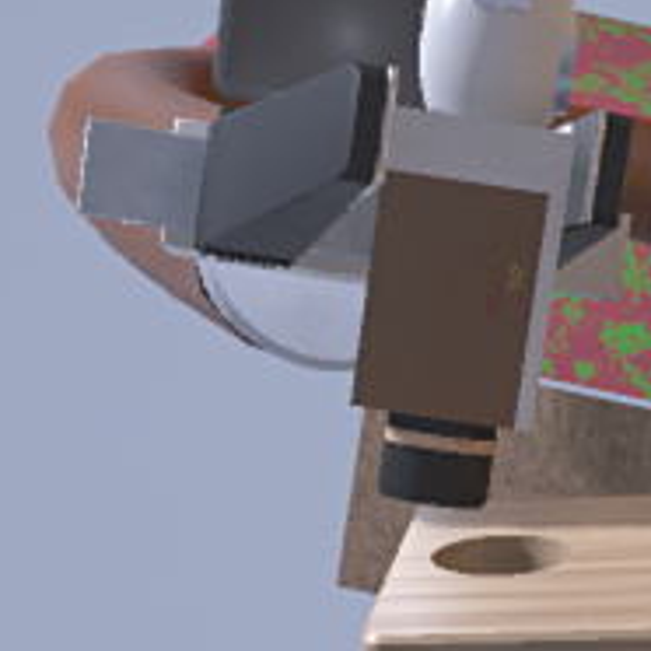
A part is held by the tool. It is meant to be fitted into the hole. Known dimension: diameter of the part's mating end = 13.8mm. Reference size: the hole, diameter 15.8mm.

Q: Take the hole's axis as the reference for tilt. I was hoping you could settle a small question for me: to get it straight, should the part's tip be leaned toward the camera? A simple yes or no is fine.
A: No
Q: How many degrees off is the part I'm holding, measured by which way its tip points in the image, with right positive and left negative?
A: -11°
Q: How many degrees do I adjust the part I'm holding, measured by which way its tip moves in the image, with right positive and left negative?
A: 11°
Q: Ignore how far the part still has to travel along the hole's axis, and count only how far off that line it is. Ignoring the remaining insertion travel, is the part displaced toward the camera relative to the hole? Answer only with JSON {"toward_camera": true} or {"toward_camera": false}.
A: {"toward_camera": false}
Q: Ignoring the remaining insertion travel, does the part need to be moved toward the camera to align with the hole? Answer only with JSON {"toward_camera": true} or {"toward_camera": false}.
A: {"toward_camera": true}
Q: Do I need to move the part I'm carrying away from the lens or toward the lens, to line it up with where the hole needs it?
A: I need to move it toward the lens.
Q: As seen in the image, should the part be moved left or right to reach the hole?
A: Right
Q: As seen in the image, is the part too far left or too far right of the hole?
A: Too far left
